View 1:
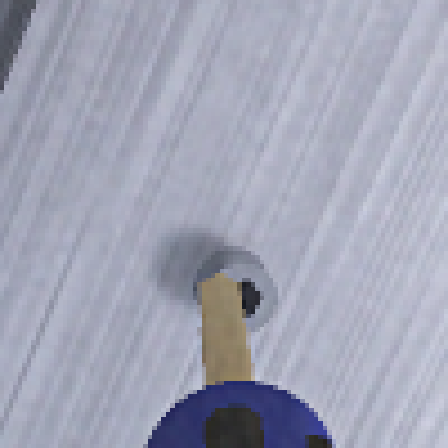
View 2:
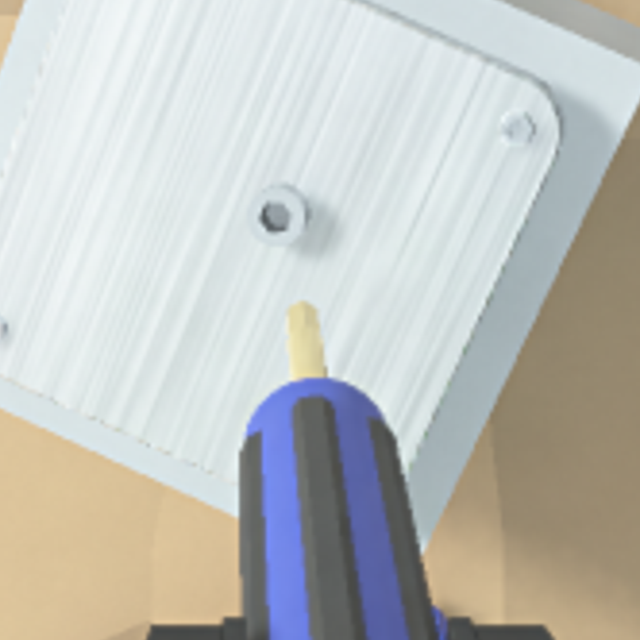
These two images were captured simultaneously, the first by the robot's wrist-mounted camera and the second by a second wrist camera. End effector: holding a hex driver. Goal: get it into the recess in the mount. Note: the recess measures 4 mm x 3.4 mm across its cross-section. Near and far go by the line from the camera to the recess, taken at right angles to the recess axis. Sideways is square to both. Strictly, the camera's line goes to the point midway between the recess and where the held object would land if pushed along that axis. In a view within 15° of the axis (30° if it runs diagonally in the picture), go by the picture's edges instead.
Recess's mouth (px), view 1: (240, 300)
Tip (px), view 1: (219, 293)
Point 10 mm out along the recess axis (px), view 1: (267, 343)
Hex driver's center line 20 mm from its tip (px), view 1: (228, 371)
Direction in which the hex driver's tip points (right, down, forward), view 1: [0.00, -0.40, 0.92]
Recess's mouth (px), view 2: (275, 217)
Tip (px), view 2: (302, 315)
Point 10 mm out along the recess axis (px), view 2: (259, 231)
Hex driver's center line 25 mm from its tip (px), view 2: (310, 388)
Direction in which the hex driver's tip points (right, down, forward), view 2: [0.00, -0.40, 0.92]
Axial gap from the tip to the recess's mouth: 17 mm
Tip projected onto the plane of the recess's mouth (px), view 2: (325, 286)
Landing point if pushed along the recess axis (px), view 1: (175, 220)
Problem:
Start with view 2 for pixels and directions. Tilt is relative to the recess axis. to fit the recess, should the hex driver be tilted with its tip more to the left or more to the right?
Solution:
right
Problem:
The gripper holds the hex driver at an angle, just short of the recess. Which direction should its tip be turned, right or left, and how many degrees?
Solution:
Right, 11 degrees
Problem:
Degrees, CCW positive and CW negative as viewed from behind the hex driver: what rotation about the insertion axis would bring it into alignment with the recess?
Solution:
-22°
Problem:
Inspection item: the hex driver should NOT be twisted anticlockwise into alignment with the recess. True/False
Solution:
True
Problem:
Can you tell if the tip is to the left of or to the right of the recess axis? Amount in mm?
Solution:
Right, 6 mm
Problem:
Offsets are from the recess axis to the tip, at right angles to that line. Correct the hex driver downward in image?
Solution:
No
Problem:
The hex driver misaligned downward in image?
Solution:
Yes
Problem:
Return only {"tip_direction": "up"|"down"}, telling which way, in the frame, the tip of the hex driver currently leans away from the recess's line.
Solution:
{"tip_direction": "up"}
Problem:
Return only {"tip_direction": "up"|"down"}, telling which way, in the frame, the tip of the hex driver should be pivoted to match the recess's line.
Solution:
{"tip_direction": "down"}
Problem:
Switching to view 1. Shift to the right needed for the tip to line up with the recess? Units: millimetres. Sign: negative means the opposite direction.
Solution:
1
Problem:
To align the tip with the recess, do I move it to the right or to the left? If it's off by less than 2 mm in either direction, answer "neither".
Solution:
neither
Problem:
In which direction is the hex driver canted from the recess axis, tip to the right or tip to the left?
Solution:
Right
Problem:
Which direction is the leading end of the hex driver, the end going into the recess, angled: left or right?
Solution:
right
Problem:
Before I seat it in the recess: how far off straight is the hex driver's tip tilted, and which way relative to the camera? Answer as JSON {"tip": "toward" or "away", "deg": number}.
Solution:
{"tip": "away", "deg": 10}
